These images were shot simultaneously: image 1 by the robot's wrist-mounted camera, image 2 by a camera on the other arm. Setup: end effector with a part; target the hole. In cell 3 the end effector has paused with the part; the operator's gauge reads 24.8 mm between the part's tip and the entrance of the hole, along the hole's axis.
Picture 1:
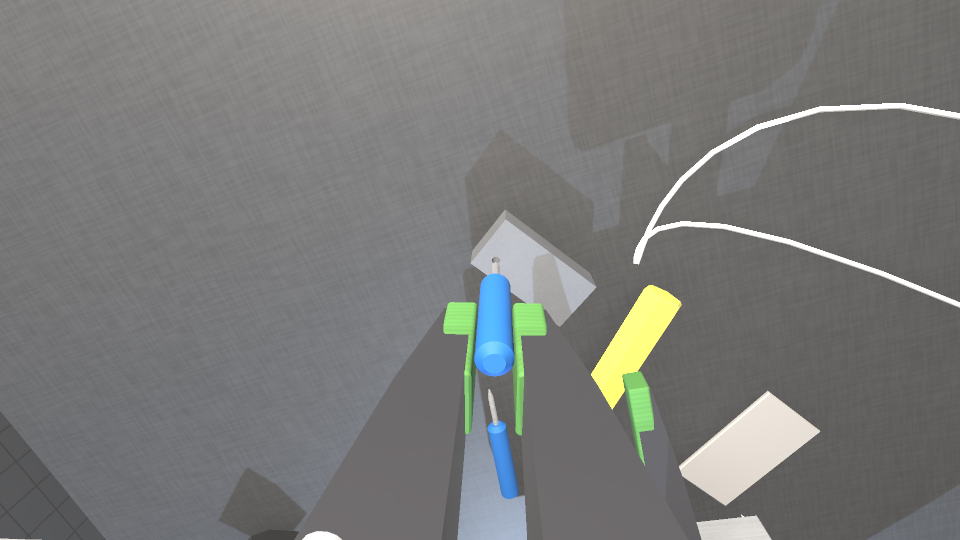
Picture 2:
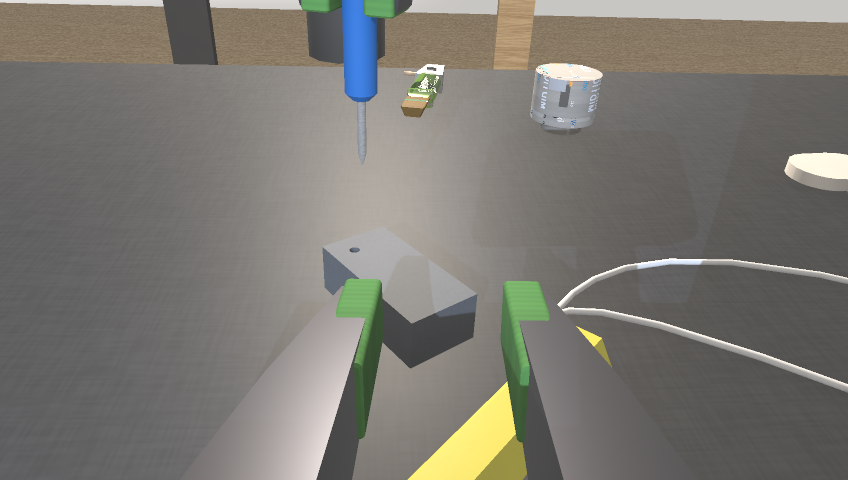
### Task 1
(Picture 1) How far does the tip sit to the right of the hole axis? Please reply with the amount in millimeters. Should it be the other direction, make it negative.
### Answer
-0.1
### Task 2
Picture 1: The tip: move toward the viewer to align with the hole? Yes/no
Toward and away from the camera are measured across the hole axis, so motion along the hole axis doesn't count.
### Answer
No
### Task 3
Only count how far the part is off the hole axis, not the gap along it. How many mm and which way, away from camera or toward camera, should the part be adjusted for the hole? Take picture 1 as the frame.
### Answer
8.4 mm away from the camera.
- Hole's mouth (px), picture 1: [495, 260]
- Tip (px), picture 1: [495, 262]
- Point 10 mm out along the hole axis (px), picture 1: [495, 269]
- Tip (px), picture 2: [362, 164]
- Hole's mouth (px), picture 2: [354, 249]
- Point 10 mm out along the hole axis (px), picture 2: [353, 221]
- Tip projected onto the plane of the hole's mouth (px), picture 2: [363, 236]
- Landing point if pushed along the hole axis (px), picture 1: [495, 240]
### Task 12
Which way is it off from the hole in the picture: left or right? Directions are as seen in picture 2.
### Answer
Right
